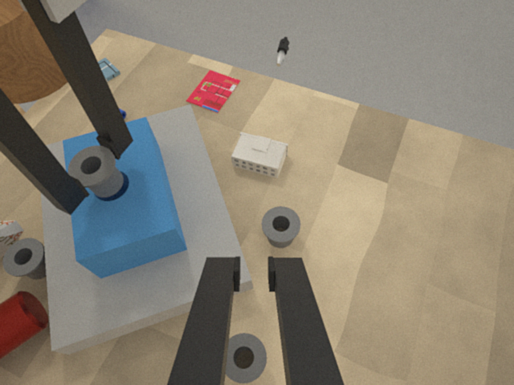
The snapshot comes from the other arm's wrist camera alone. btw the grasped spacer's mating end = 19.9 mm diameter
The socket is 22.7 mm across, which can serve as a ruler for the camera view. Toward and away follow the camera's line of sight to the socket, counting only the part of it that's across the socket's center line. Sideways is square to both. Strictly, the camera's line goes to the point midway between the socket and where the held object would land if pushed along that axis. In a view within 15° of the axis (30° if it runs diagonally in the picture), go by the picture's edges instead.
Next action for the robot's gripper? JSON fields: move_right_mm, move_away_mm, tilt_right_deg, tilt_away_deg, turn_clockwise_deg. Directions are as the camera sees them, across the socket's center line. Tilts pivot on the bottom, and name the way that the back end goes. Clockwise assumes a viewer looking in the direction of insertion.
{"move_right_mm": 0.8, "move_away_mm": 0.8, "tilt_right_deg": 4, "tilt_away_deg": -1, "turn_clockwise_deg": 0}
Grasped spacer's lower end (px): (107,182)
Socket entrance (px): (111,185)
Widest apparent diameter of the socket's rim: 38 px
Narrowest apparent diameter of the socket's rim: 29 px
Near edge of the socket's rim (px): (120,197)
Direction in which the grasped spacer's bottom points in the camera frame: [0.09, 0.45, 0.89]
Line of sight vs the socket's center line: 38°
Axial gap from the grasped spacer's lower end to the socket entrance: 4.9 mm
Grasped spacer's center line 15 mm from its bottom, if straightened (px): (97,169)
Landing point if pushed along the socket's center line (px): (110,186)
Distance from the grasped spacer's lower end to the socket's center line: 1.1 mm
